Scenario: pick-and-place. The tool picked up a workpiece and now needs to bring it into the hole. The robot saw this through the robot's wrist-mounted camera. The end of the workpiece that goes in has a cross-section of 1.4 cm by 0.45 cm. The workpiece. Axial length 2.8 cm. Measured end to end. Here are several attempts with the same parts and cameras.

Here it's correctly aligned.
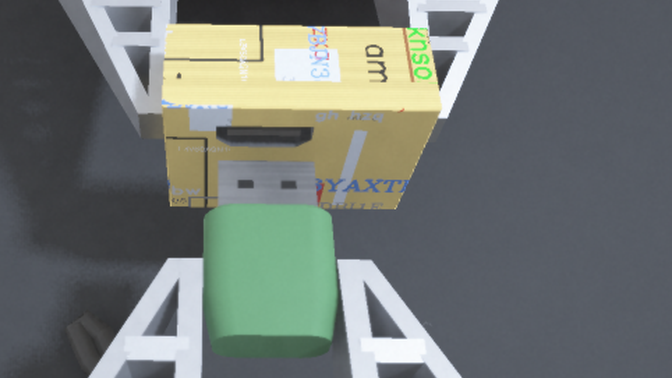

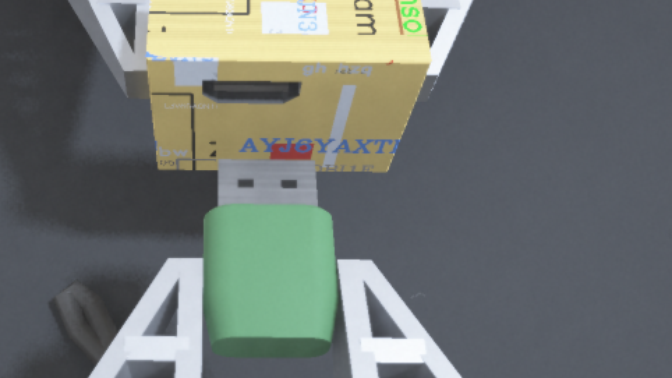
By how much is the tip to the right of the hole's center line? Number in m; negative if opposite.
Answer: 0.0018
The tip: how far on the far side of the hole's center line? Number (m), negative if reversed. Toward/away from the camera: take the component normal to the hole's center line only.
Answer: 0.0044
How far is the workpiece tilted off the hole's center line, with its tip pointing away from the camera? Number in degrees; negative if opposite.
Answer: -1.5
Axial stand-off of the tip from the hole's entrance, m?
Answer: 0.0105 m

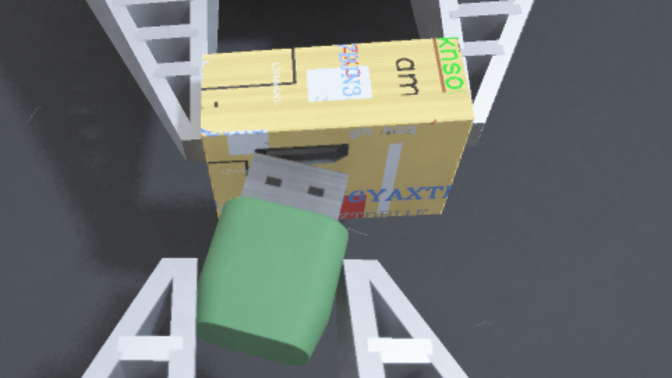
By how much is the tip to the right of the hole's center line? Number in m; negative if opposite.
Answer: -0.0003
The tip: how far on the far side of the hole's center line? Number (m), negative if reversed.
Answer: -0.0054
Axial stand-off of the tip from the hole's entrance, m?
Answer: 0.0063 m

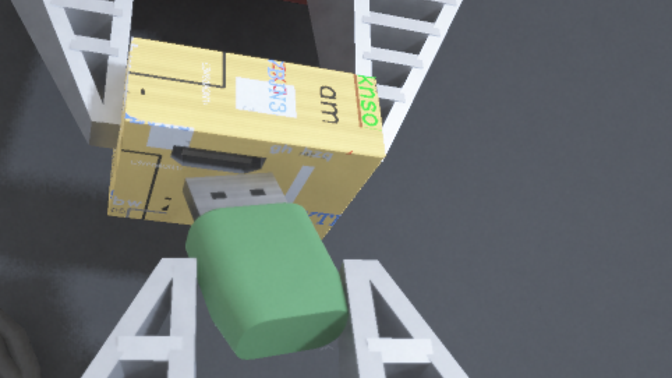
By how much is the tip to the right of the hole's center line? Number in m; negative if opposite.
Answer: 0.0014
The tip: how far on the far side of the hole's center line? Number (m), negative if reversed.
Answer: -0.0011
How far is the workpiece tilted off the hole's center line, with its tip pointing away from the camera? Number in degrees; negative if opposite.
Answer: 11.0
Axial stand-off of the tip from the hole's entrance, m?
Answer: 0.0052 m

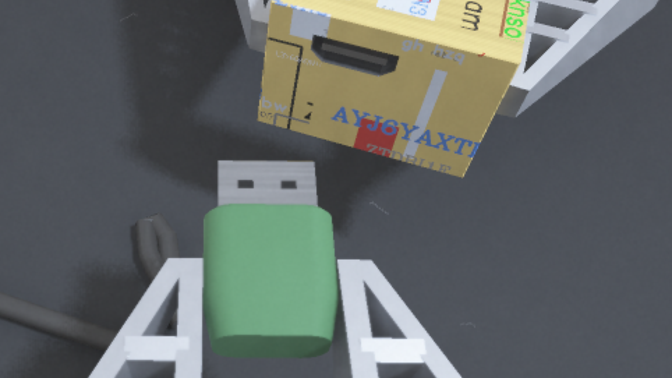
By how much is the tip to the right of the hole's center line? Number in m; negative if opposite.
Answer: -0.0066
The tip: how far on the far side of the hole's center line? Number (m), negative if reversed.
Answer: 0.0011
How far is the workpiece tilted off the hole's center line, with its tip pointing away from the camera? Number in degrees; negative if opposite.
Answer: -3.8
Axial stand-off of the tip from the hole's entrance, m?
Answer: 0.0283 m

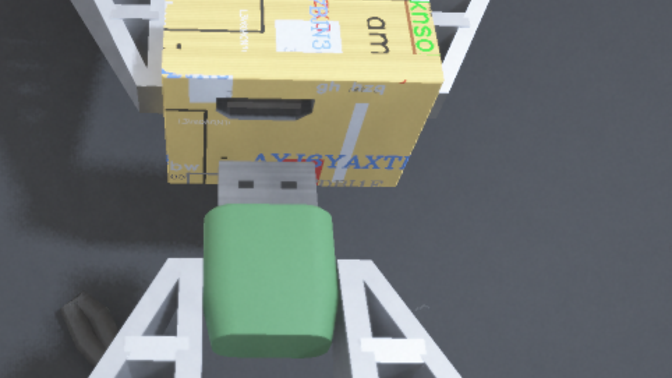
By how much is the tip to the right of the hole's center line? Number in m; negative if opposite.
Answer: -0.0001
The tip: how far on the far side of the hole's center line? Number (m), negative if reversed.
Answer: 0.0031
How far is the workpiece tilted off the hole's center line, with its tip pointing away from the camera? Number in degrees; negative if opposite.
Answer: 0.6
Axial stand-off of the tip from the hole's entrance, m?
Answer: 0.0087 m

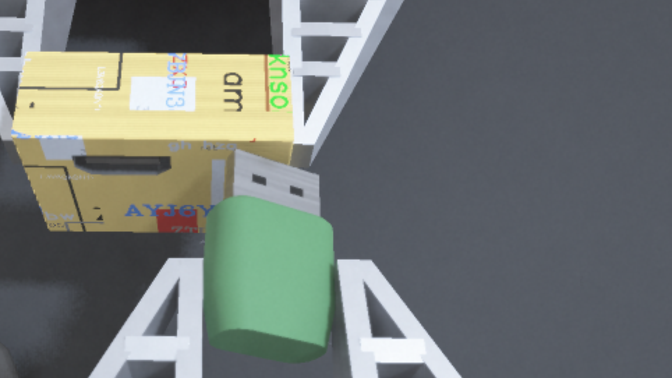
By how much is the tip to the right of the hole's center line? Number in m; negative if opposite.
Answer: 0.0222
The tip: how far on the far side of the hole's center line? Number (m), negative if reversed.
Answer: -0.0025
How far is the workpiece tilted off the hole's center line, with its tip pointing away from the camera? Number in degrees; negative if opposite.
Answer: 0.0
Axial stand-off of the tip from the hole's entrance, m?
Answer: 0.0015 m

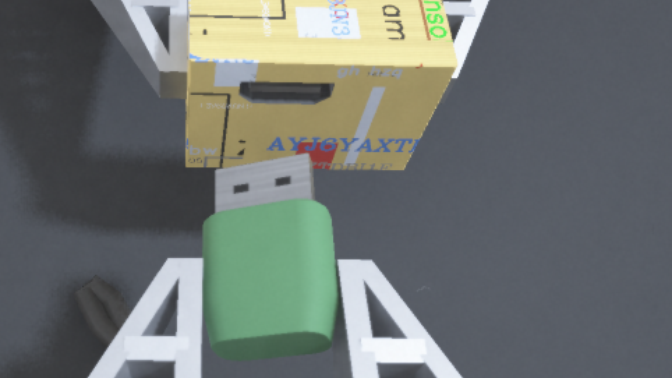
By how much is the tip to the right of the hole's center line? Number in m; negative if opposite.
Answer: -0.0040
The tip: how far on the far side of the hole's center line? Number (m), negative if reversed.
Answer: 0.0003
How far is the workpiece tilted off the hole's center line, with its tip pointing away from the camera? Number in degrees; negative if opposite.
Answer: 0.2
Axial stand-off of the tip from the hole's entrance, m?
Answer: 0.0136 m
